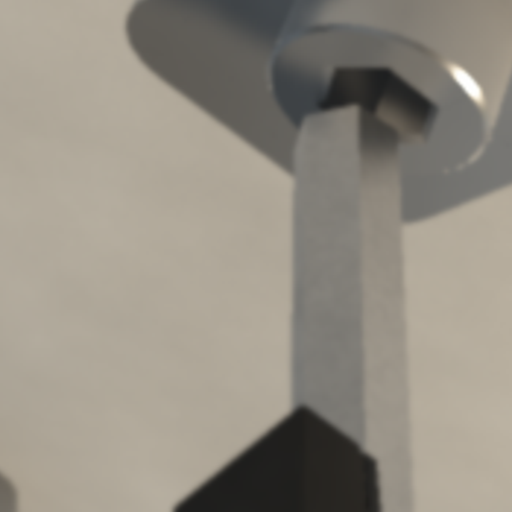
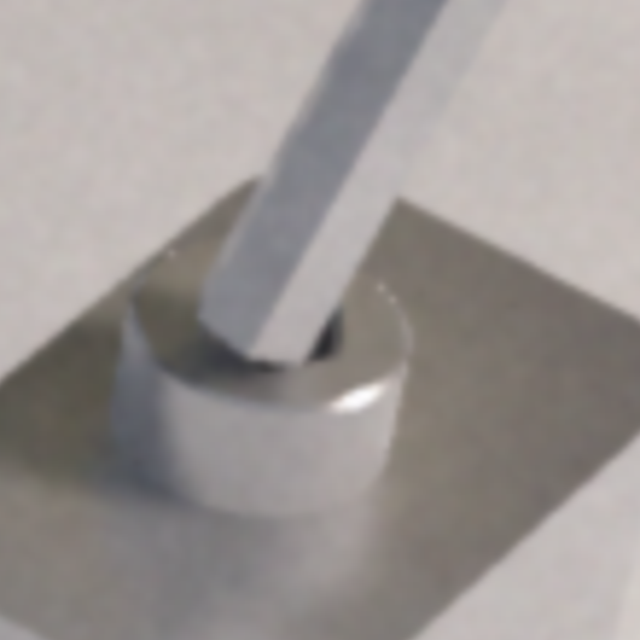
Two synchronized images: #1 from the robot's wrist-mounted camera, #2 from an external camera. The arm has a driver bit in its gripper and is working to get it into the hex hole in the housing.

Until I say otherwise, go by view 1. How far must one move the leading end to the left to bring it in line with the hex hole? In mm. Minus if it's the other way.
-1.5
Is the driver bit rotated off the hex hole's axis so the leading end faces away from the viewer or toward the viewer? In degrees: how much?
away, 11°
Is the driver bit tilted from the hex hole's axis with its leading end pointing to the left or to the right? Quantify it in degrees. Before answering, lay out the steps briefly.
Leading end at (345, 136)
20 mm back along its center line: (348, 333)
If it were straight, that would be at (265, 339)
The difference has a component of 74.6 px to the right
At about 13.26 px/mm, that's 74.6 / 13.26 = 5.6 mm
Its tail end leans asin(5.6 / 20) = 16° that way, so its leading end points to the left
So: left, 16°
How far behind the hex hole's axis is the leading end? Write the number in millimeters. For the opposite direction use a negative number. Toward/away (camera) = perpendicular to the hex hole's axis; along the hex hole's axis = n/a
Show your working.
View 1: leading end at (345, 136), hex hole at (376, 106)
View 2: leading end at (247, 332), hex hole at (271, 320)
Let g be the gap along the axis, d the offset away from view 1's camera, and s the offset to the right in view 1
s ≈ -1.5 mm
In view 1 it looks 3.2 mm out along the axis: 0.82 g + 0.57 d = 3.2
In view 2 it looks -1.1 mm out along the axis: 0.8 g - 0.6 d + 0.02 s = -1.1
Solving: g = 1.4 mm, d = 3.6 mm
So: 3.6
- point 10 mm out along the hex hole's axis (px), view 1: (338, 203)
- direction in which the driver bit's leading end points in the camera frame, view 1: [-0.01, -0.71, 0.70]
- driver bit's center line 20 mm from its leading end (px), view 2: (384, 87)
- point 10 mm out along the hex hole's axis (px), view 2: (295, 201)
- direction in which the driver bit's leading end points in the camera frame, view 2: [-0.37, 0.74, 0.57]
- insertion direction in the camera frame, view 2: [-0.06, 0.70, 0.71]
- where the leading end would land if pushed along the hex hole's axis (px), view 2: (244, 348)
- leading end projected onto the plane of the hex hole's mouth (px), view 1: (350, 122)
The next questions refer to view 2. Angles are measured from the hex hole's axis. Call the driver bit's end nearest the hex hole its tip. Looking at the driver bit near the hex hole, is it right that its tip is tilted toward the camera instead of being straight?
Yes
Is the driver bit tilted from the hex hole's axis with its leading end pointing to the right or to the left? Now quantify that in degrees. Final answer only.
left, 16°
